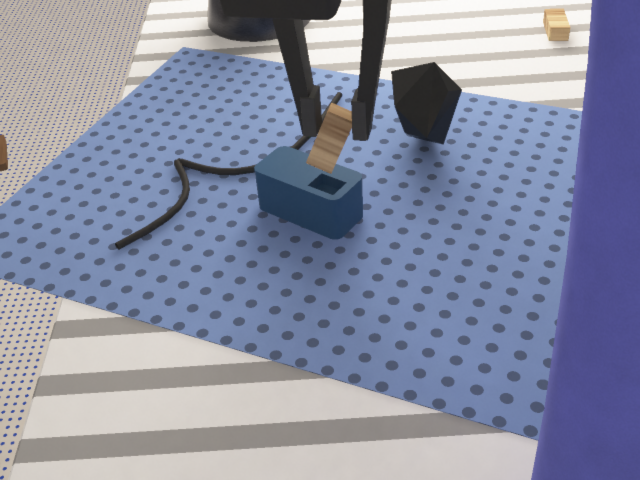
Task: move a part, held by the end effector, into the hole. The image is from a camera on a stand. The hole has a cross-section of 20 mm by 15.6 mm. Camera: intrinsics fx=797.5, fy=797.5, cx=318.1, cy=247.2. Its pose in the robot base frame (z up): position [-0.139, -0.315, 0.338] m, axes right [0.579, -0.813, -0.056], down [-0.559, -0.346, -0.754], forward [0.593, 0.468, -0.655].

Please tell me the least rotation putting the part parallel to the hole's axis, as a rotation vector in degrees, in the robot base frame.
[-19, -13, 0]
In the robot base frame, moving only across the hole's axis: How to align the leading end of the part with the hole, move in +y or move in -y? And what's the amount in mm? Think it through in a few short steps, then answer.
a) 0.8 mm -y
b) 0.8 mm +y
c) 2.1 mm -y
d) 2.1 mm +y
Move right ≈ 3.6 mm, along [0.61, -0.80, 0.00]
Move away from the camera ≈ 1.3 mm, along [0.80, 0.61, 0.00]
y: 3.6 × -0.8 + 1.3 × 0.61 = -2.1 mm
Answer: c
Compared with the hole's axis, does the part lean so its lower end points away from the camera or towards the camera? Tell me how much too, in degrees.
Away, 1°
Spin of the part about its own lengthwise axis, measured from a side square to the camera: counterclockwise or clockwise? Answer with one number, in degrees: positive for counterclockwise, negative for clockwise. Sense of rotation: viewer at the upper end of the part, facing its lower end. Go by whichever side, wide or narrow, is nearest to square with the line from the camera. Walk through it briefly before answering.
Across its lower end, its midline runs from (309, 159) to (331, 169)
Square to the camera, that would run from (309, 159) to (331, 169)
So it's rolled about 0°
Answer: 0
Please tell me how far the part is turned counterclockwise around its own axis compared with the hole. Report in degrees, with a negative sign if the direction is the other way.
22
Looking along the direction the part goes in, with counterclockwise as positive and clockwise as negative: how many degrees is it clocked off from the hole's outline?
22°
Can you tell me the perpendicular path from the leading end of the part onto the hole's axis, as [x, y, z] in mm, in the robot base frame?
[3.2, -2.0, 0.0]
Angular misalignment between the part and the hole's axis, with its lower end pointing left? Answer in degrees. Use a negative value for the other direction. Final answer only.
23
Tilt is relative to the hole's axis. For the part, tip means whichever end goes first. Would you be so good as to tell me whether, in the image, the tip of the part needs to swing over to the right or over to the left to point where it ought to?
It needs to swing 23° over to the right.
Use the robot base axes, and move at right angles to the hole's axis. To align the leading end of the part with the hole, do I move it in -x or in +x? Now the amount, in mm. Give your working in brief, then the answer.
Move right ≈ 3.6 mm, along [0.61, -0.80, 0.00]
Move away from the camera ≈ 1.3 mm, along [0.80, 0.61, 0.00]
x: 3.6 × 0.61 + 1.3 × 0.8 = 3.2 mm
Answer: +x, 3.2 mm
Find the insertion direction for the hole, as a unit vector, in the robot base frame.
[0.00, 0.00, -1.00]
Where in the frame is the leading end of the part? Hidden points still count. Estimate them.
(320, 164)
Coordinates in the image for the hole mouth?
(327, 184)
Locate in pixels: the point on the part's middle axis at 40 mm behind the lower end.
(342, 112)
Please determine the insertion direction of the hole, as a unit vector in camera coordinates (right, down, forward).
[0.06, 0.75, 0.65]
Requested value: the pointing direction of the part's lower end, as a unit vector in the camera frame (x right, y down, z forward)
[-0.33, 0.70, 0.63]
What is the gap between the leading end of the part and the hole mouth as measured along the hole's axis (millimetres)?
16.7 mm
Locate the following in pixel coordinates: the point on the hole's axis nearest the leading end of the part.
(325, 162)
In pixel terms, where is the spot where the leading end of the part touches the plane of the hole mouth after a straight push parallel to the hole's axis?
(321, 185)
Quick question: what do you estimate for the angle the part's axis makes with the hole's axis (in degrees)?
23°
